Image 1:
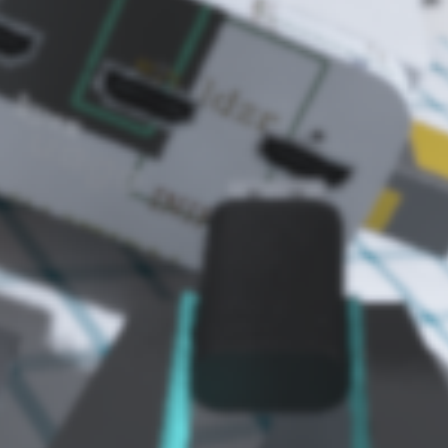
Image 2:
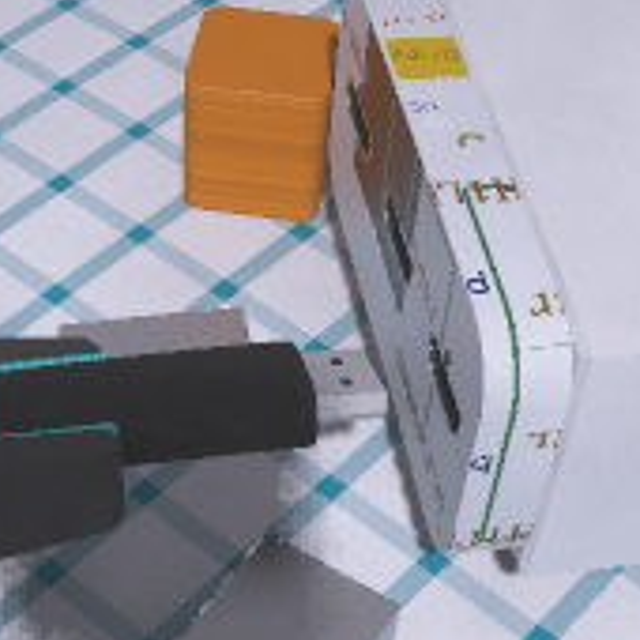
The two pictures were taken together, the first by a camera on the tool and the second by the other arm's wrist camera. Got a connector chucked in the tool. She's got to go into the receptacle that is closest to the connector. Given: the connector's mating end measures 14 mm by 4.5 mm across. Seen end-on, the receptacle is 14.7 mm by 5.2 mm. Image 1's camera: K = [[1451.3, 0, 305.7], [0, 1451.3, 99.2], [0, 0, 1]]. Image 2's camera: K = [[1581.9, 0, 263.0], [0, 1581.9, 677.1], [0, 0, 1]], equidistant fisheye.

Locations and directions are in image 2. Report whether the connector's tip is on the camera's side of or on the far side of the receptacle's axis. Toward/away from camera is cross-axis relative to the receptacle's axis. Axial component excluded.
far side
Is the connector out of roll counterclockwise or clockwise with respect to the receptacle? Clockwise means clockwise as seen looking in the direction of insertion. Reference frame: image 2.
counterclockwise
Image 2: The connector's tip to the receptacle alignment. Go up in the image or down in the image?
down
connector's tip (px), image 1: (276, 193)
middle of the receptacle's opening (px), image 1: (303, 164)
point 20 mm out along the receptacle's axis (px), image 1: (303, 228)
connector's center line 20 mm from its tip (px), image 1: (273, 262)
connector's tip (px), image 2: (374, 384)
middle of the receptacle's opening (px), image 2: (444, 386)
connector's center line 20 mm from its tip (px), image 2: (216, 400)
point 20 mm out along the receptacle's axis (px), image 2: (285, 401)
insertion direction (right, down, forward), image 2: [0.99, -0.12, 0.12]
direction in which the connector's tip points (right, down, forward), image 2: [0.99, -0.12, 0.12]
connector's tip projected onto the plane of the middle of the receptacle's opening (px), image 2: (435, 379)
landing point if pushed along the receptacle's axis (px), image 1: (277, 168)
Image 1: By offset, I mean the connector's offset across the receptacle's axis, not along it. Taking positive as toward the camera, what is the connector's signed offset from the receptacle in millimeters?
-0.9 mm
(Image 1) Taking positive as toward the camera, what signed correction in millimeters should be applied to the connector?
+0.9 mm
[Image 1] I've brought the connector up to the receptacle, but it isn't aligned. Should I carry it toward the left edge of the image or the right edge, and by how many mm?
The right edge, 4.0 mm
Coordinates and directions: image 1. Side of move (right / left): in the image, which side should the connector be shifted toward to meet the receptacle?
Right
